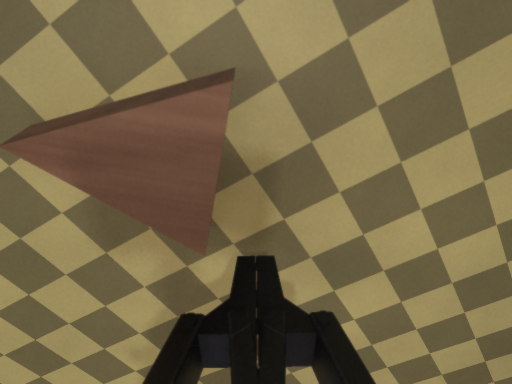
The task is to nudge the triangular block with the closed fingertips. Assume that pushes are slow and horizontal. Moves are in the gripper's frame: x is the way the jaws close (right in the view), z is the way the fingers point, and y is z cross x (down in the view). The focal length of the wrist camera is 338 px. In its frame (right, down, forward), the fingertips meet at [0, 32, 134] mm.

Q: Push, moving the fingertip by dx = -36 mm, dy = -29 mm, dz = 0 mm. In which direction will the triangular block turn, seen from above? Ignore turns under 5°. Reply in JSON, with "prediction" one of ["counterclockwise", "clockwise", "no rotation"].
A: {"prediction": "clockwise"}
